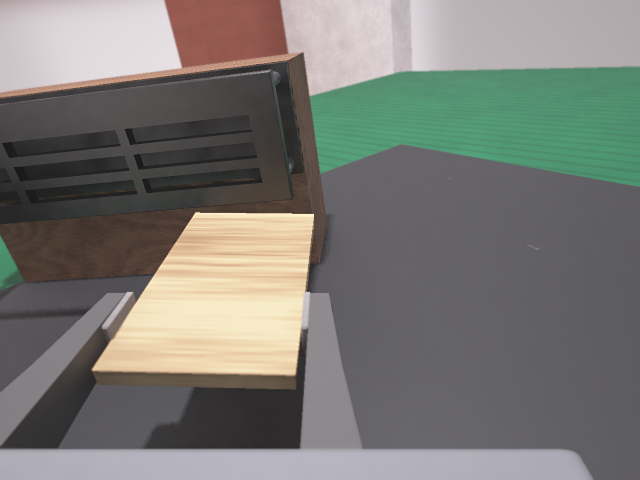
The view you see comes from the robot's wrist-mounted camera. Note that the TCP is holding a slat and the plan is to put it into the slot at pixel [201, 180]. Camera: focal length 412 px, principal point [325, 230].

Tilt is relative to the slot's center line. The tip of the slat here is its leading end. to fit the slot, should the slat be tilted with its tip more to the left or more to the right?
right

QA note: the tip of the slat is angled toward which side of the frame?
Left

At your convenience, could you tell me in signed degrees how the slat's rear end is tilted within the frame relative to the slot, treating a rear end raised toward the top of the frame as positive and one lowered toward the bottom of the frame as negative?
-3°

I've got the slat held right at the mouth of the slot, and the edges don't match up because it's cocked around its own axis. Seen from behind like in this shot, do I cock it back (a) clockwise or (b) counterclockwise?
b

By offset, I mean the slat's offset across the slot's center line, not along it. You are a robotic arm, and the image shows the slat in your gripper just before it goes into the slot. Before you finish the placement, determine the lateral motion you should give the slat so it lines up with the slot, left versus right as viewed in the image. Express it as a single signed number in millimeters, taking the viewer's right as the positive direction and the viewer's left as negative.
-20.7 mm

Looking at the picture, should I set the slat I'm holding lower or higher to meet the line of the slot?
higher

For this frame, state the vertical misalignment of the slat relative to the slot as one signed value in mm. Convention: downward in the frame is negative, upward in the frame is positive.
-14.4 mm
